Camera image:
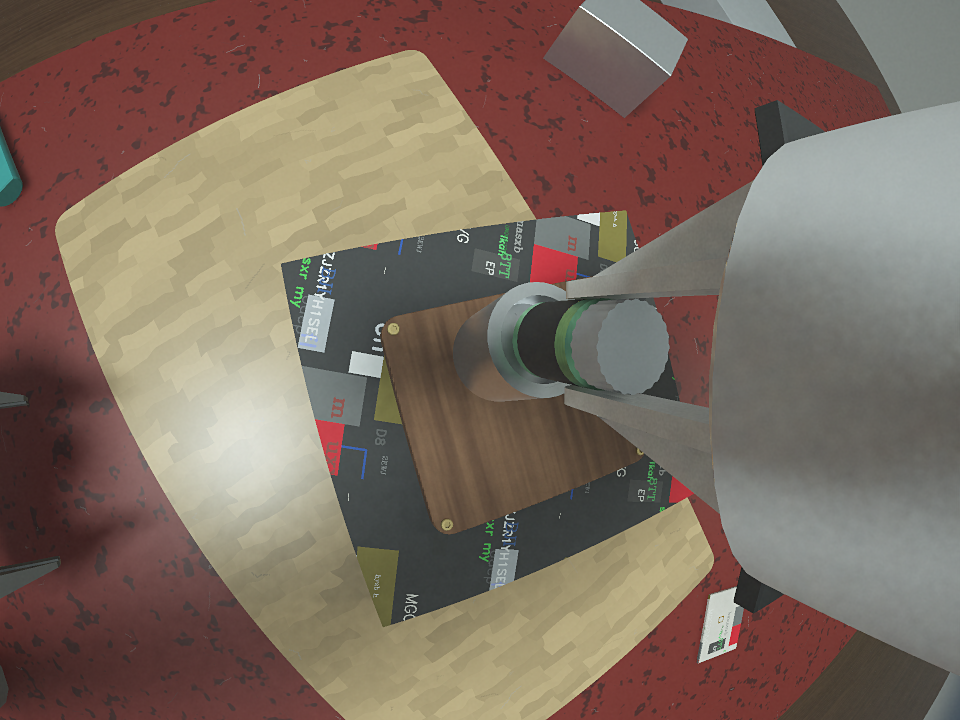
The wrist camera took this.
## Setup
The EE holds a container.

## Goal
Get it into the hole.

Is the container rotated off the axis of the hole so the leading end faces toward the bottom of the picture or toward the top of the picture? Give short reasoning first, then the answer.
Leading end at [544, 339]
30 mm back along its center line: [593, 343]
If it were straight, that would be at [588, 324]
The difference has a component of 19.7 px toward the bottom of the picture
At about 3.41 px/mm, that's 19.7 / 3.41 = 5.8 mm
Its rear end leans asin(5.8 / 30) = 11° that way, so its leading end points toward the top of the picture
Final answer: up
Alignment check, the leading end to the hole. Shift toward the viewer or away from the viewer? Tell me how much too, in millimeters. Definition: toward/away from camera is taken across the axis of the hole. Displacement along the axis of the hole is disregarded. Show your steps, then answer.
Leading end at [544, 339], hole at [543, 338]
Gap along the axis ≈ 3.9 mm
Pushed straight in, it lands at [539, 341]
Its miss has a component of 4.2 px toward the viewer
Scale that way ≈ 2.48 px/mm
Offset = 4.2 / 2.48 = 1.7 mm
Final answer: away, 1.7 mm
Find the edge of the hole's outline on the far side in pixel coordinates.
[579, 326]
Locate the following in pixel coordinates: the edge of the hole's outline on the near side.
[503, 352]
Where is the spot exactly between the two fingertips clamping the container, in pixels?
[576, 342]
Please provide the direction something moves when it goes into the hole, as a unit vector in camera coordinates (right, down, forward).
[-0.31, 0.11, 0.94]
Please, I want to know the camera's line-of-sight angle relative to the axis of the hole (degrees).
27 degrees
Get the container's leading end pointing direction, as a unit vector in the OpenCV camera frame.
[-0.36, -0.08, 0.93]
